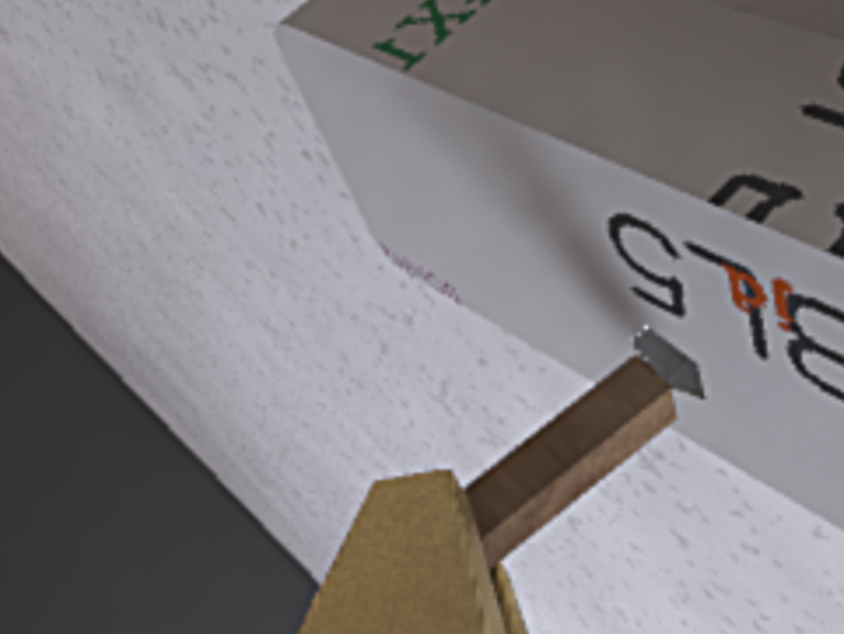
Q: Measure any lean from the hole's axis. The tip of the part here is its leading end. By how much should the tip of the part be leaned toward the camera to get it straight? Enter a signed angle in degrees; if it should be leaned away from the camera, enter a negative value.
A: -4°
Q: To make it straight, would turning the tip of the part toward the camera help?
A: No
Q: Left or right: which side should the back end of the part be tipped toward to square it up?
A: Right
